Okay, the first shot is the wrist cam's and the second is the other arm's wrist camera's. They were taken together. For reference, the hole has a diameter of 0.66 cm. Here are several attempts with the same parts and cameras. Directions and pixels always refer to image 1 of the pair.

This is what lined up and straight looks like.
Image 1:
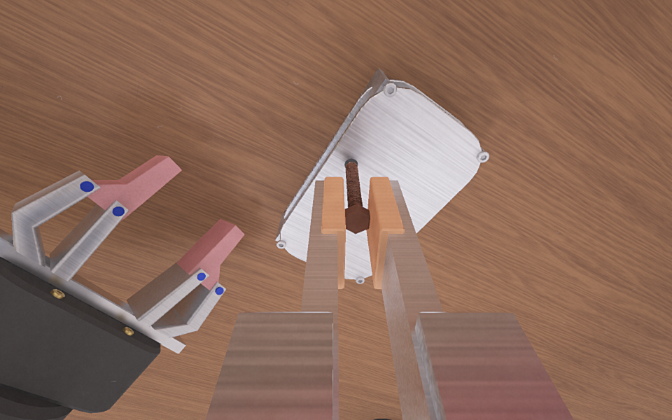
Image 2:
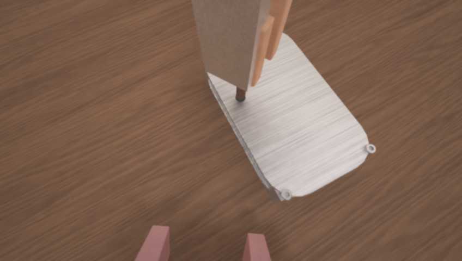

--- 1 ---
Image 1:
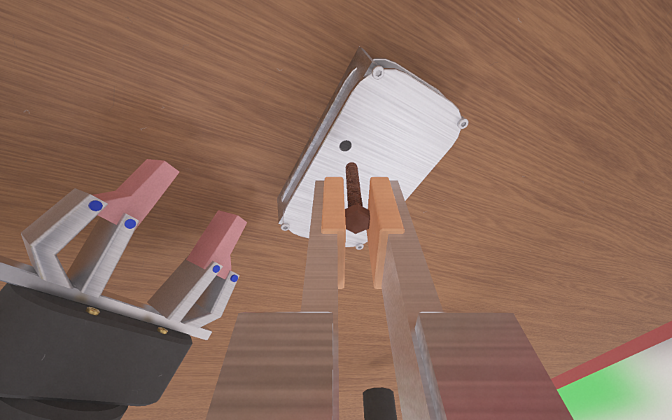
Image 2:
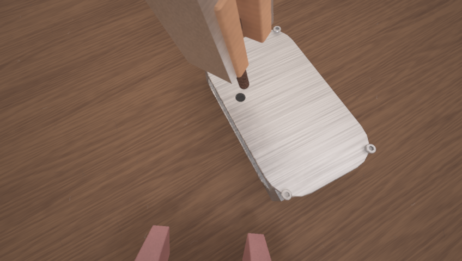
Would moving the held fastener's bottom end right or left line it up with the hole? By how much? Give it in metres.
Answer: 0.0010 m right

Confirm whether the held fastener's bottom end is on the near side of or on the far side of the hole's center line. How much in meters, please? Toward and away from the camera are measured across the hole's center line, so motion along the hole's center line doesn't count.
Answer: 0.0016 m to the far side

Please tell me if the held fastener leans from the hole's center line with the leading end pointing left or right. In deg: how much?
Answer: 6.7 degrees right

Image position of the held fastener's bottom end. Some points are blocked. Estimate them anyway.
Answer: [351, 167]

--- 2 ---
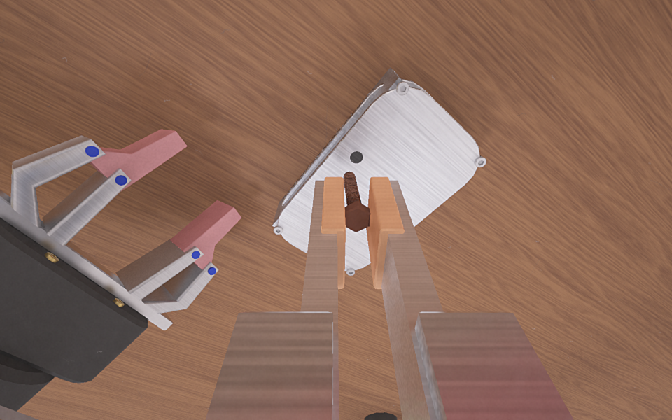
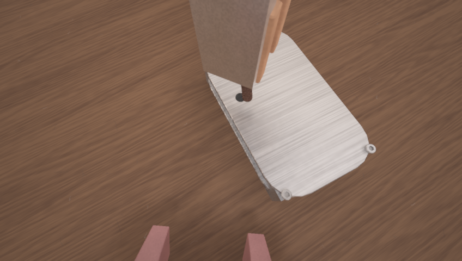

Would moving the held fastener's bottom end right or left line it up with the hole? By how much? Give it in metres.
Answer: 0.0045 m right

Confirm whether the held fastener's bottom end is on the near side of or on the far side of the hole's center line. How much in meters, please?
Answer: 0.0051 m to the far side

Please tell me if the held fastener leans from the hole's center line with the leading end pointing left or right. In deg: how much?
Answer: 2.3 degrees left

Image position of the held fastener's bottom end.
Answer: [349, 176]

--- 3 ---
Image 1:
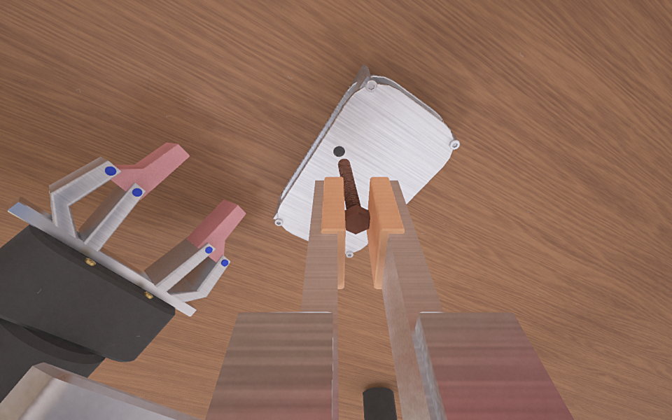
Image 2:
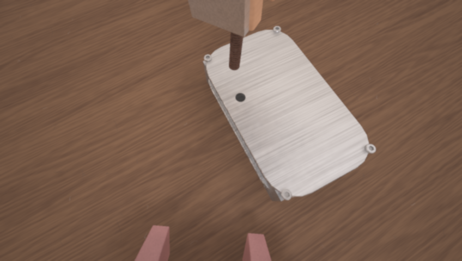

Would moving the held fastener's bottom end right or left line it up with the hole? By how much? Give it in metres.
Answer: 0.0022 m left

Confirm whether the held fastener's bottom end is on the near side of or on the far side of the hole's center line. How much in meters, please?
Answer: 0.0062 m to the near side

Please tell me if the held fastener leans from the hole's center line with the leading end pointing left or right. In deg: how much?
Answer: 5.0 degrees left

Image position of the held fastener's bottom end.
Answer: [343, 163]

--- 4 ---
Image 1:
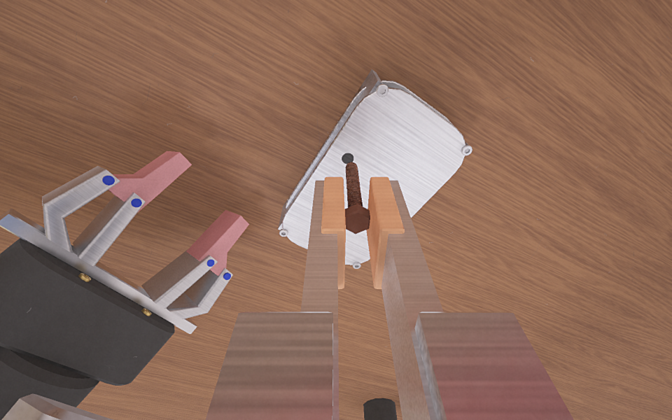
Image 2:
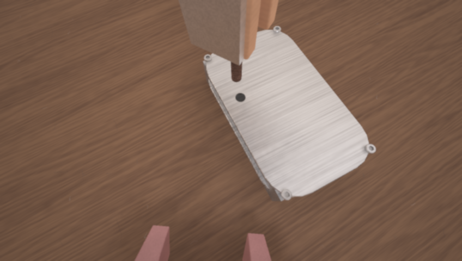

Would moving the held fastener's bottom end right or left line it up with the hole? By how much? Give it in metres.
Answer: 0.0013 m left

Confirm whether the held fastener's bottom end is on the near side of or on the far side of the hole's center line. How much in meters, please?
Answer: 0.0038 m to the near side

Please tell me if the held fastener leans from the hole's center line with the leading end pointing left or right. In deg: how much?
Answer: 0.9 degrees right

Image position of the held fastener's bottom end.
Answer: [351, 167]

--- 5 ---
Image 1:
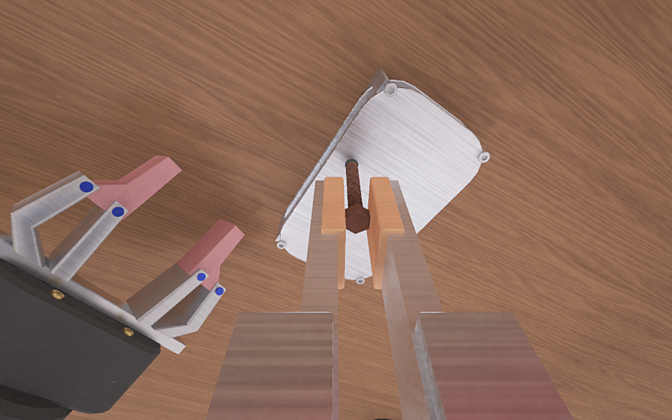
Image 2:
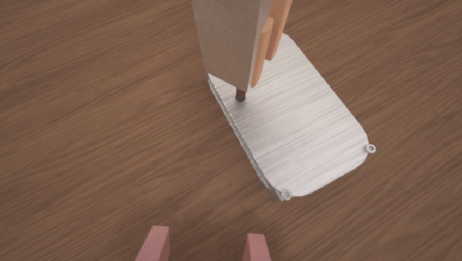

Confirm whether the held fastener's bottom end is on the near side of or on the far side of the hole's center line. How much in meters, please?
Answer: 0.0000 m

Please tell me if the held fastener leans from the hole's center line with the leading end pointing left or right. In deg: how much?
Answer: 0.2 degrees right

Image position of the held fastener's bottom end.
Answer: [351, 167]
